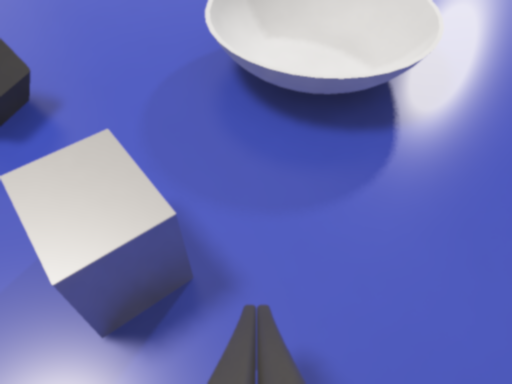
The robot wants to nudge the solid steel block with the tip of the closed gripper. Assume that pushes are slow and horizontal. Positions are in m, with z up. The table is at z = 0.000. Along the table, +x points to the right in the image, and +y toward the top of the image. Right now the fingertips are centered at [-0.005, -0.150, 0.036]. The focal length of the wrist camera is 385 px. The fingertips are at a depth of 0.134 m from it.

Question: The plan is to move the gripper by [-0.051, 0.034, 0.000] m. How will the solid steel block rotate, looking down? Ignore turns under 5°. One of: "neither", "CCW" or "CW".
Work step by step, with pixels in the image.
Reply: The push goes from [256, 320] to [129, 237].
In the image, it goes mostly left.
The center of mass is at [105, 231]. Projected to the push's height, it's at [97, 218].
The push's line passes through the center of mass.
Pushing left, through the center of mass, slides it with almost no turn.
Answer: neither
